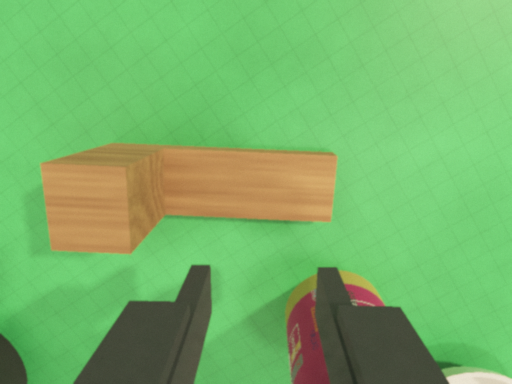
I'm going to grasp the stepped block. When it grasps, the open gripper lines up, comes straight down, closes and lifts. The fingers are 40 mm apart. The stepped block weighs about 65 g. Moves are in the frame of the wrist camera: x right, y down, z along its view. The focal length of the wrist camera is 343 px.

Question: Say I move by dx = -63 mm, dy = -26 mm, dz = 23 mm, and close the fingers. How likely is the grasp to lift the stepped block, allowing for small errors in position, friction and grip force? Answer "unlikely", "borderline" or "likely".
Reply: borderline

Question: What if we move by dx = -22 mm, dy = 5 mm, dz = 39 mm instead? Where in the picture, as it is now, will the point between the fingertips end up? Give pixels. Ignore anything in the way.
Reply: [218, 276]
